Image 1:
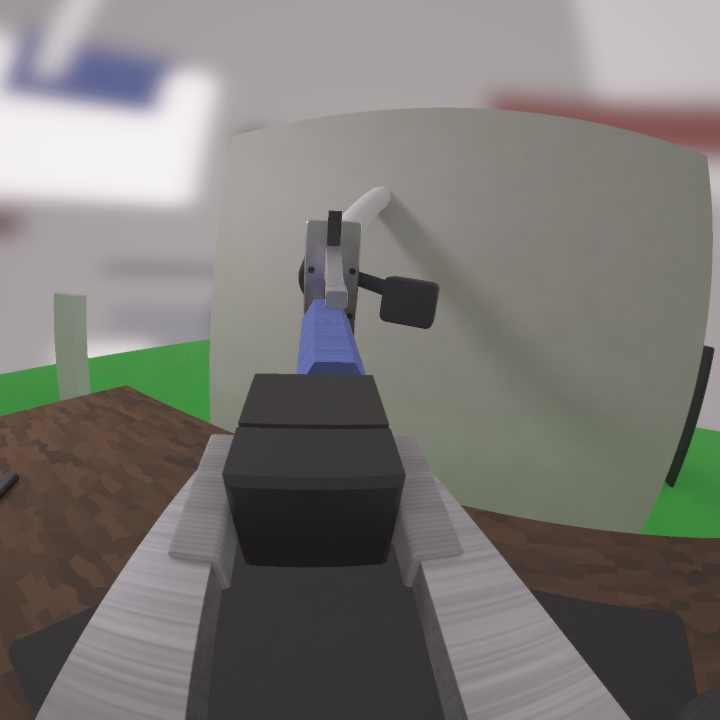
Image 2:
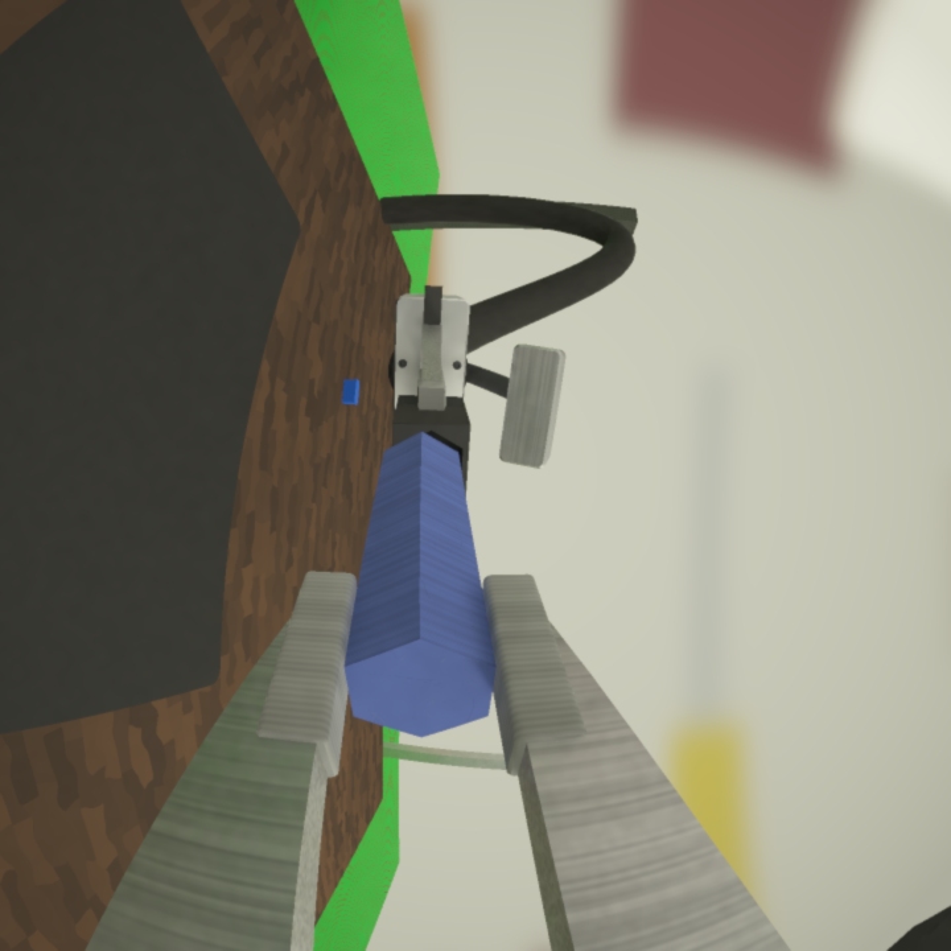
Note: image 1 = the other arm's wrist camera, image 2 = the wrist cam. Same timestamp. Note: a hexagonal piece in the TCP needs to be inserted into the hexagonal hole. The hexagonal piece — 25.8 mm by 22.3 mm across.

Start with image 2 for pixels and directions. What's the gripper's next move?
Move the hexagonal piece 3 mm right and 7 mm to the far side. Then guide it straight in.
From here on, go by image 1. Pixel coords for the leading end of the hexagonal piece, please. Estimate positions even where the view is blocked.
(333, 392)
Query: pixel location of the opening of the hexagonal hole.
(313, 417)
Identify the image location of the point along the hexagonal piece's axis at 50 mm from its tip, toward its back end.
(327, 339)
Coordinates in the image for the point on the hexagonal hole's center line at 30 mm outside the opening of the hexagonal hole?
(314, 370)
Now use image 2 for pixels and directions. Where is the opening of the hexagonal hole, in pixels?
(430, 465)
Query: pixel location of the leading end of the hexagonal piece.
(420, 471)
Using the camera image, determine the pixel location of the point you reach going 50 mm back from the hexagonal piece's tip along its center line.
(419, 570)
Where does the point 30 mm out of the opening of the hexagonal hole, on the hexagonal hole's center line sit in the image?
(431, 505)
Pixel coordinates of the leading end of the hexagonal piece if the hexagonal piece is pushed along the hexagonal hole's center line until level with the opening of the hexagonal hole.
(421, 447)
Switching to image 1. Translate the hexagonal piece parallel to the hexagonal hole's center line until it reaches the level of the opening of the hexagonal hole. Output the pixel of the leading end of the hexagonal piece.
(337, 427)
